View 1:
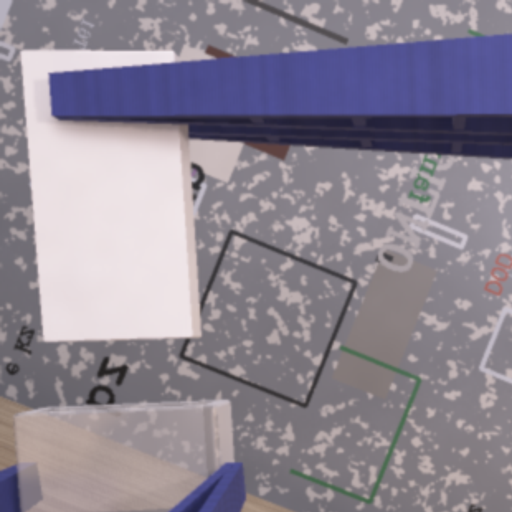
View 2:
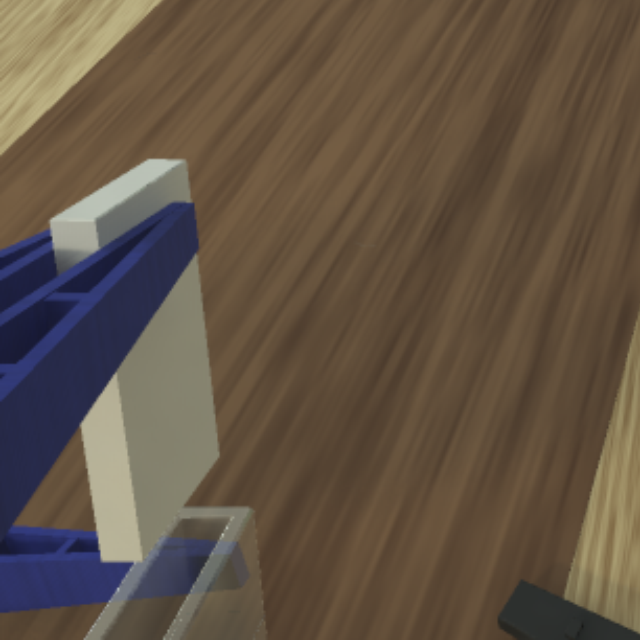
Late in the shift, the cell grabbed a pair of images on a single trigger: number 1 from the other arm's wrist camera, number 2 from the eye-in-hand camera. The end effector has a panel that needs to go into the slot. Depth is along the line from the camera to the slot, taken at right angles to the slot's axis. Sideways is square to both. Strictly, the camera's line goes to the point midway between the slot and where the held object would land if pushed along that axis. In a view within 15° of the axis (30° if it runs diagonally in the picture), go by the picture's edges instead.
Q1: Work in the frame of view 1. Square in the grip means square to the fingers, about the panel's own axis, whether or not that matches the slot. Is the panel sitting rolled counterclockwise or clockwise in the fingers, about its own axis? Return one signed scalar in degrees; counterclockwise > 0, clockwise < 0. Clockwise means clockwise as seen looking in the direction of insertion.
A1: 0
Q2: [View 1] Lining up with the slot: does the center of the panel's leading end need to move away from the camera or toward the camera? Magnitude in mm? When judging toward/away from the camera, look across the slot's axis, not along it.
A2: 0.3 mm toward
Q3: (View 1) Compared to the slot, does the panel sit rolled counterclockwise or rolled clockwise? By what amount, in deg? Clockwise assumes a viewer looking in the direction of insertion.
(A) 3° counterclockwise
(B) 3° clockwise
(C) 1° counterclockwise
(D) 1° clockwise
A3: B
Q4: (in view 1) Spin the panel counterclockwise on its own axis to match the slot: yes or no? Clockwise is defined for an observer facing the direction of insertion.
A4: Yes
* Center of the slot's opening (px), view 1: [127, 406]
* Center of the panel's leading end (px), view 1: [124, 339]
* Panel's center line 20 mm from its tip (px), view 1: [115, 210]
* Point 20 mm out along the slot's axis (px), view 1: [118, 278]
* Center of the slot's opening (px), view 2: [171, 573]
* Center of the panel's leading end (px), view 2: [165, 505]
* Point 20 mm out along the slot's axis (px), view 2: [154, 440]
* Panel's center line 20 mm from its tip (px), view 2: [147, 366]
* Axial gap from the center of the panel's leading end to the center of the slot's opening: 10.5 mm
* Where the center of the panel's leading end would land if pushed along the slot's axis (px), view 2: [174, 574]
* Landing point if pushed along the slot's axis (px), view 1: [129, 406]
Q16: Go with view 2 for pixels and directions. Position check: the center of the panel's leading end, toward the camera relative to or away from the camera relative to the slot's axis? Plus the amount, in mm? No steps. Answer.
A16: 0.3 mm toward
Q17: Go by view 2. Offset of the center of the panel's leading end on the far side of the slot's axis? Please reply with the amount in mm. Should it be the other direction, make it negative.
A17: -0.3
